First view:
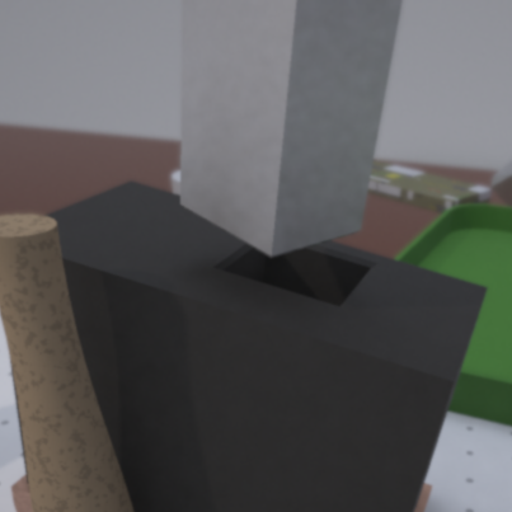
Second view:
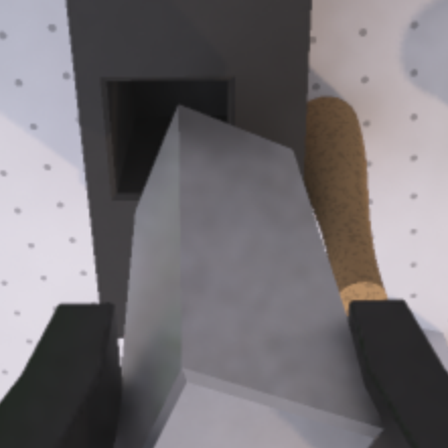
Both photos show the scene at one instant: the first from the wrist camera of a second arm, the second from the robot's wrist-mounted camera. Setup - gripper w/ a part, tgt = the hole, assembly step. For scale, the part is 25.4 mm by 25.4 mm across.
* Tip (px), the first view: (272, 222)
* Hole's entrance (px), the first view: (301, 265)
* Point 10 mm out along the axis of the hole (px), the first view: (307, 220)
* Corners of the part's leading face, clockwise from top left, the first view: (187, 209), (273, 192), (353, 233), (271, 257)
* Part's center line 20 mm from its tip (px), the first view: (282, 115)
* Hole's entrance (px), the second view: (170, 140)
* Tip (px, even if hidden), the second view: (212, 179)
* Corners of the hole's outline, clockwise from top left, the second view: (105, 82), (229, 81), (230, 194), (115, 195)
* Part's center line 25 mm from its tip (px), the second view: (217, 233)
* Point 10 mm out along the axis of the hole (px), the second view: (168, 158)
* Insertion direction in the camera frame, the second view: [-0.02, -0.54, 0.84]
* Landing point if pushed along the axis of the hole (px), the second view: (212, 159)
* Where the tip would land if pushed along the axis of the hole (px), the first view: (266, 273)
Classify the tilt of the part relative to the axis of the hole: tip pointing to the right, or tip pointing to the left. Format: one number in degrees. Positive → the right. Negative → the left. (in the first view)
1
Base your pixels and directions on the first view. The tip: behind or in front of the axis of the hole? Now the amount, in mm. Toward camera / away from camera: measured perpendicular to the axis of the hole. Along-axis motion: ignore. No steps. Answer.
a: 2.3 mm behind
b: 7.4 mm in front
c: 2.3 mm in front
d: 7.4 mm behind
b
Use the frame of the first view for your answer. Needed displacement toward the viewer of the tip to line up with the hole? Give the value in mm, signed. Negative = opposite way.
-7.4
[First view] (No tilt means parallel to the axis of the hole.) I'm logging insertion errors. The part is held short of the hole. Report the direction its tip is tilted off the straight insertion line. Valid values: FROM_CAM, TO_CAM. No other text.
FROM_CAM
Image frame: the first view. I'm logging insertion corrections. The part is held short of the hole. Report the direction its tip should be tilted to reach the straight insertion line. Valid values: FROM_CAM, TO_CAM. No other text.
TO_CAM
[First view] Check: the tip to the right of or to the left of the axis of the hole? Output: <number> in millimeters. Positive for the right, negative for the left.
-7.1
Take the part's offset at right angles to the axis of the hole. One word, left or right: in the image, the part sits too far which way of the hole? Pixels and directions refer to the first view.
left
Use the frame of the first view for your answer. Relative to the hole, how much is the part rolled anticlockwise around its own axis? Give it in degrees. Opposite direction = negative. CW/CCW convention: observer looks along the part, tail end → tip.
-24
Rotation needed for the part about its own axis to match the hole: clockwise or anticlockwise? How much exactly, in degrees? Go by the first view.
Anticlockwise, 24 degrees
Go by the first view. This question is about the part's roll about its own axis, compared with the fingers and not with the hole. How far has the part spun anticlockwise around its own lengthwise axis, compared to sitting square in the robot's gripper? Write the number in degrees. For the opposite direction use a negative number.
-24
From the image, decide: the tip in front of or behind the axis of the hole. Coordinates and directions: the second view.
Behind
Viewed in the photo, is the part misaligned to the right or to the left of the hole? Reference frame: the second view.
Right
